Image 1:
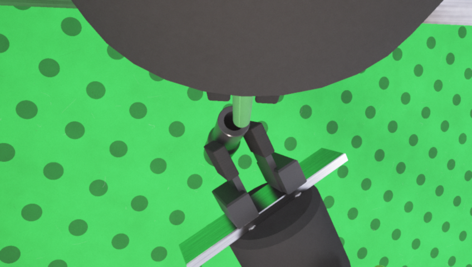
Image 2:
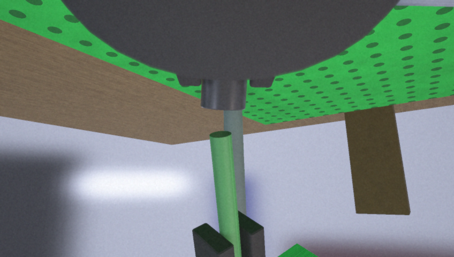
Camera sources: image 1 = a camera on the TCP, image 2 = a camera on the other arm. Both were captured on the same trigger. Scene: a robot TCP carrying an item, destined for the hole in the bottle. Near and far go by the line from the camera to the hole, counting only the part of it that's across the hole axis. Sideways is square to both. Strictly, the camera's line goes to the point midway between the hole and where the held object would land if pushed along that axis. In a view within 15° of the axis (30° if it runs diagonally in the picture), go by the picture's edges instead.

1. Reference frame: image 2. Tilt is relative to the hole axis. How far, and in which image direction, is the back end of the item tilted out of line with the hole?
8° to the right

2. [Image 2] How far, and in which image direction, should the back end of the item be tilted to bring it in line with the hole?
8° to the left

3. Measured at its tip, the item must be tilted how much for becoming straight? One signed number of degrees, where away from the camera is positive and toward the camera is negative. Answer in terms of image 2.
+6°

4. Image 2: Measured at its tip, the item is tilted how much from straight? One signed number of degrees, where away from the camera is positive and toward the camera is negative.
-6°

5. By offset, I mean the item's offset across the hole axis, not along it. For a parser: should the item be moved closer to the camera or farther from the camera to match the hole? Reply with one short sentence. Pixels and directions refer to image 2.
It should be moved farther from the camera.
